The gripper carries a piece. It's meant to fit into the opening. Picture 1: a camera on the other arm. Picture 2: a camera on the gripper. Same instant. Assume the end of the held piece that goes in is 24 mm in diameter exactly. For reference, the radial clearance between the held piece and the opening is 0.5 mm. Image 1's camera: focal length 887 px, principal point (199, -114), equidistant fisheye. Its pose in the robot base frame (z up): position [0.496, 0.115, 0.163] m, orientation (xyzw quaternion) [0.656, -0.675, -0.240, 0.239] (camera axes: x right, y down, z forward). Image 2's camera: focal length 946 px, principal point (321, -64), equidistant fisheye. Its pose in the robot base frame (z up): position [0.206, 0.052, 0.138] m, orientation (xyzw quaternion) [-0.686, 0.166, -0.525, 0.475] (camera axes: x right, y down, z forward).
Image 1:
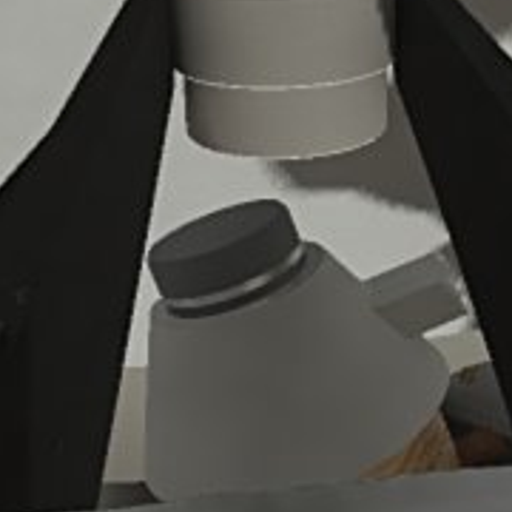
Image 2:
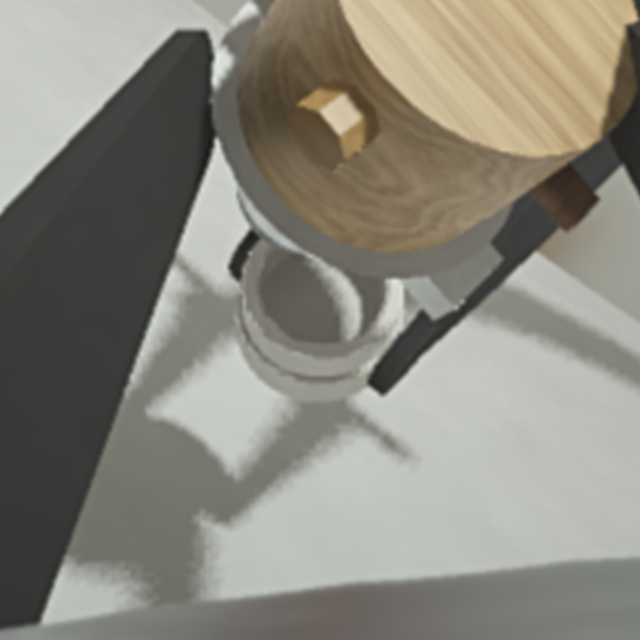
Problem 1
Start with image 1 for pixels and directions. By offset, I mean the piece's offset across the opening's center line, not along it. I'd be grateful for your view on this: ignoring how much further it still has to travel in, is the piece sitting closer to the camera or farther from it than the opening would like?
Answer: closer

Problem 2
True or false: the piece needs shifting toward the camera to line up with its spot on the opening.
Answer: False

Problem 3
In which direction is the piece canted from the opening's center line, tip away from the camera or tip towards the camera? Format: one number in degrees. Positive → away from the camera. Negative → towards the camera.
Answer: 7

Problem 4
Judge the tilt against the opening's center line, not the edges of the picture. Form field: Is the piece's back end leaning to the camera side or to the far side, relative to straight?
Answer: The back end leans 7° to the camera side.

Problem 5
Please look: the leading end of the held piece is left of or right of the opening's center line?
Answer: left

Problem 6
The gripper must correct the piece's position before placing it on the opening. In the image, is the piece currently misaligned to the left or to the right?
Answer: To the left
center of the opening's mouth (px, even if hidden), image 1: (286, 127)
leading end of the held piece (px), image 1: (214, 229)
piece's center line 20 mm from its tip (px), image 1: (259, 335)
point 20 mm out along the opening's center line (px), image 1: (289, 241)
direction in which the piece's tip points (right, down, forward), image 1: [-0.36, -0.93, 0.11]
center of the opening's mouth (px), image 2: (323, 283)
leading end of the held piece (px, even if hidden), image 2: (295, 195)
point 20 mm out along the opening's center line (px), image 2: (329, 237)
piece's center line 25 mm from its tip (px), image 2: (347, 143)
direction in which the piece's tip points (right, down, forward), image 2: [-0.37, 0.57, 0.73]
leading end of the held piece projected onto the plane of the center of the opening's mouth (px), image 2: (292, 233)
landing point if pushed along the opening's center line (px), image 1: (210, 138)

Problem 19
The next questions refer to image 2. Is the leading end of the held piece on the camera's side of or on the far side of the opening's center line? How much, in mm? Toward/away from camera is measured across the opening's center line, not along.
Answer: 10.6 mm to the far side

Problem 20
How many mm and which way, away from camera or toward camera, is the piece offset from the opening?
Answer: 10.6 mm away from the camera.
